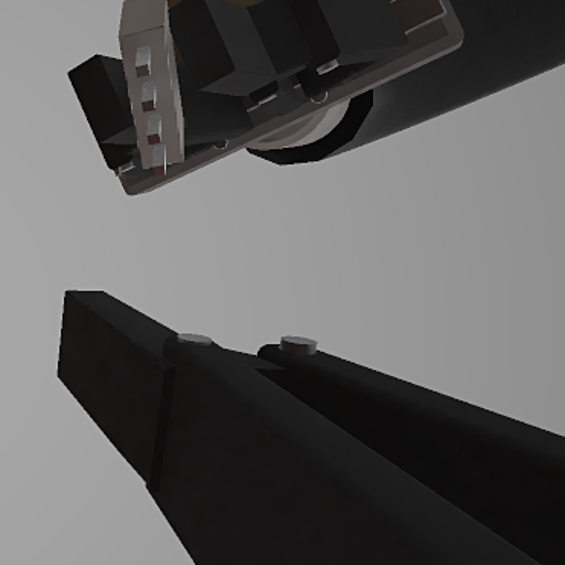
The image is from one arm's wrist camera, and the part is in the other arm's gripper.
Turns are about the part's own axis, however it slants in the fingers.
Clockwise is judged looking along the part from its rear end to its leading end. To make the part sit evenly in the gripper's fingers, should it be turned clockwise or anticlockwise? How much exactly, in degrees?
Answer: Clockwise, 20°

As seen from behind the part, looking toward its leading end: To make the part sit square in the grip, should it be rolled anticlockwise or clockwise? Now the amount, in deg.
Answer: Clockwise, 20°

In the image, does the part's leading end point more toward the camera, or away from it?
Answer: Toward

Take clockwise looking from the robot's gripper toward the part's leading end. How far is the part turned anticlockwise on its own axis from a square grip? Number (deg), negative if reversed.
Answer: 20
